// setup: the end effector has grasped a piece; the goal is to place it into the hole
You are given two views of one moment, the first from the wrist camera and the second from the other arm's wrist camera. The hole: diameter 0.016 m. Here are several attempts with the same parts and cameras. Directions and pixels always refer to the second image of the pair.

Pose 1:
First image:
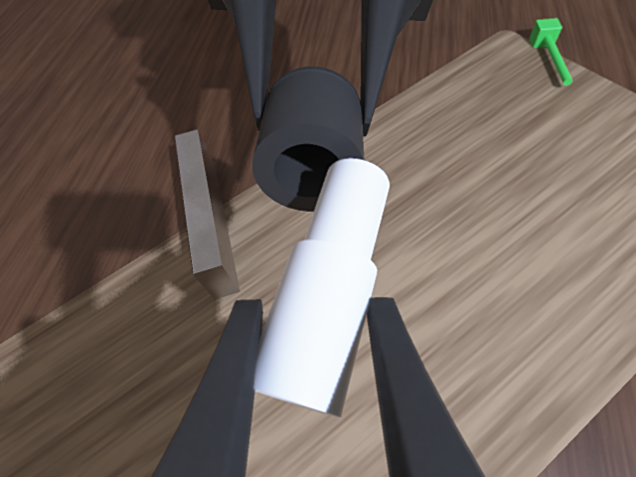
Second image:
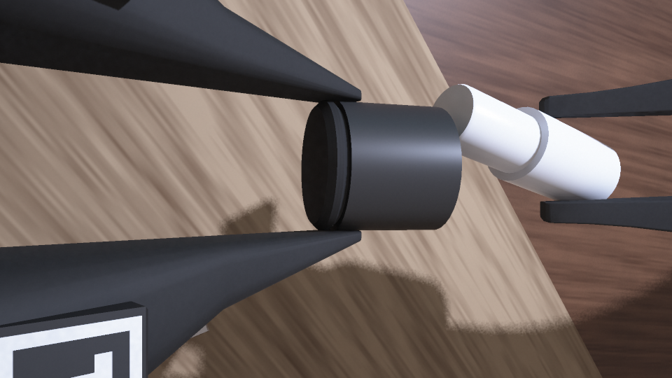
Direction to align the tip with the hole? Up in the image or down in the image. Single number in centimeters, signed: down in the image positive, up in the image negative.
1.15

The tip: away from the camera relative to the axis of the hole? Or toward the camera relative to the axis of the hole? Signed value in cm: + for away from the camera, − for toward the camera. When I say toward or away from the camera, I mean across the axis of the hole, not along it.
-0.06
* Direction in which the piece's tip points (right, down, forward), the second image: [-0.83, -0.25, -0.50]
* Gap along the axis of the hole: 0.30 cm

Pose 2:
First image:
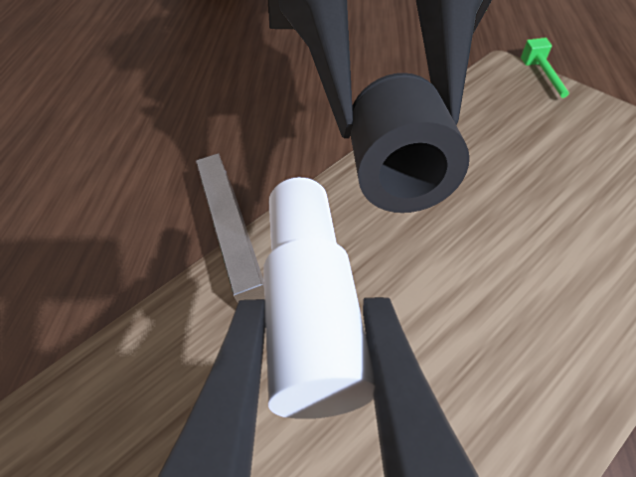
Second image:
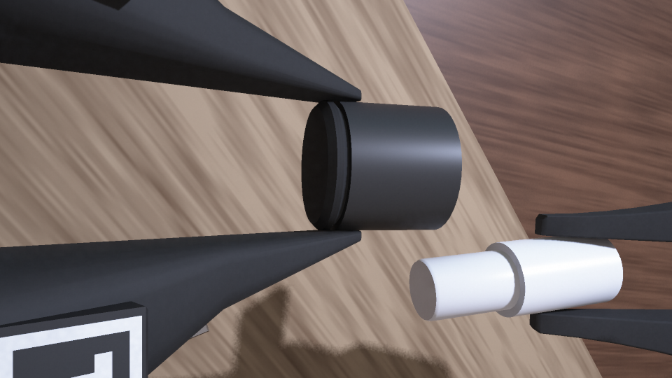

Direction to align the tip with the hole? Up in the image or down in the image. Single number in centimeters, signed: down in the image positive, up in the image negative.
-2.66

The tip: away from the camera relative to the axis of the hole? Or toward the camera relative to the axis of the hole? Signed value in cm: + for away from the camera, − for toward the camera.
0.92
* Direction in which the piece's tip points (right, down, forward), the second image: [-0.95, 0.07, -0.30]
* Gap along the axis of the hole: 0.14 cm

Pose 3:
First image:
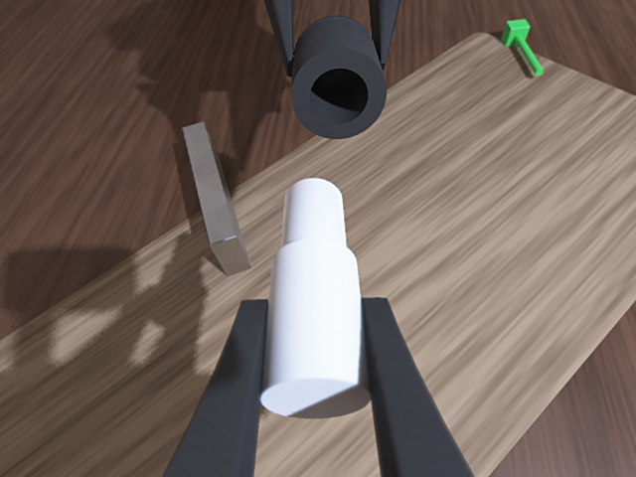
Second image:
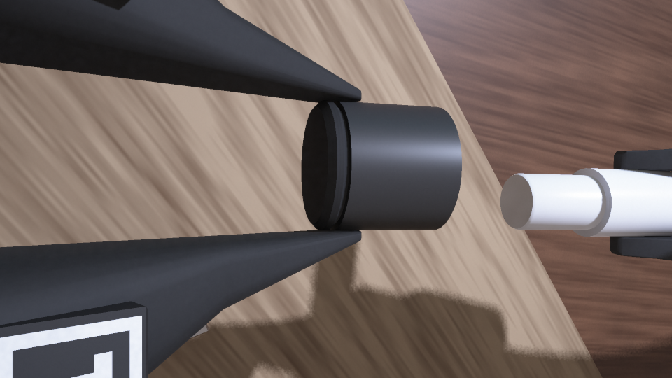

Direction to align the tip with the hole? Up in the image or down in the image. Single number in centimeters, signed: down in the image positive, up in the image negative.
-0.71

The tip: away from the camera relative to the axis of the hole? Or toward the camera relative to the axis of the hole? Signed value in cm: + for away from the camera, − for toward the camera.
1.20
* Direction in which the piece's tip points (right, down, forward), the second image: [-0.96, -0.02, -0.29]
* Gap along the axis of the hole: 2.86 cm
